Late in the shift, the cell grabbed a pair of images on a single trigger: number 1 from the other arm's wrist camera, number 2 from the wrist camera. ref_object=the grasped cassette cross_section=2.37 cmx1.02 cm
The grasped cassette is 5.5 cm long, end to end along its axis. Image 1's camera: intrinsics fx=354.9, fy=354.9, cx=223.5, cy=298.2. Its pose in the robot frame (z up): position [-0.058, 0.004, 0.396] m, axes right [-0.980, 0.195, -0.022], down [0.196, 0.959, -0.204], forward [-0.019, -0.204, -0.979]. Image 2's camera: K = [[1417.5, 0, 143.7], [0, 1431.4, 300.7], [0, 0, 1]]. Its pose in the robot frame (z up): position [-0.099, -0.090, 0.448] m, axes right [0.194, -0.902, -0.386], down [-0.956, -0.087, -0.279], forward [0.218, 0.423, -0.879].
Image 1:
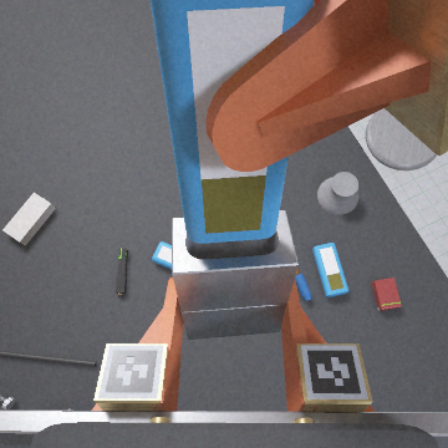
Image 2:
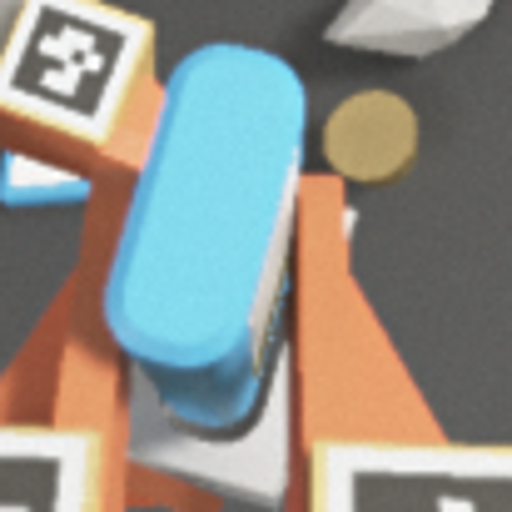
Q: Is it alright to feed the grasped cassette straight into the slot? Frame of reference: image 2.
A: Yes. It's lined up and straight, so slide it straight in.
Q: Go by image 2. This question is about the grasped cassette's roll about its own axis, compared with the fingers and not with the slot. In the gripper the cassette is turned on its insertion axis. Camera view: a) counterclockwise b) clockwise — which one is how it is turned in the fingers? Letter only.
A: b
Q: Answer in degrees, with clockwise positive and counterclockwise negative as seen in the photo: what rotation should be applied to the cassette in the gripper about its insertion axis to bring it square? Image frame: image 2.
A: -14°
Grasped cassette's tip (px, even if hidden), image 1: (231, 229)
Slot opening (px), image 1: (232, 239)
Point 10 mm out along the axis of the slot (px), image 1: (232, 213)
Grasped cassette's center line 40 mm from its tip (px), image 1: (232, 69)
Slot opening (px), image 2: (231, 329)
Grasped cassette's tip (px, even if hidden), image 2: (227, 318)
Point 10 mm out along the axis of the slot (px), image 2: (228, 314)
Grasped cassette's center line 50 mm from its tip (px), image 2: (207, 215)
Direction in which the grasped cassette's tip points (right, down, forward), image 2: [0.09, 0.17, 0.98]
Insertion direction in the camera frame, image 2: [0.09, 0.17, 0.98]
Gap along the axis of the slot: 4.5 mm
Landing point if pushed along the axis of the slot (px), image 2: (229, 325)
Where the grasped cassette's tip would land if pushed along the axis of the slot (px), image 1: (230, 240)
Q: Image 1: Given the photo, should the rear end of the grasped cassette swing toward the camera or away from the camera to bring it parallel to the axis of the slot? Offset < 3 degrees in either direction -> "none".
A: none
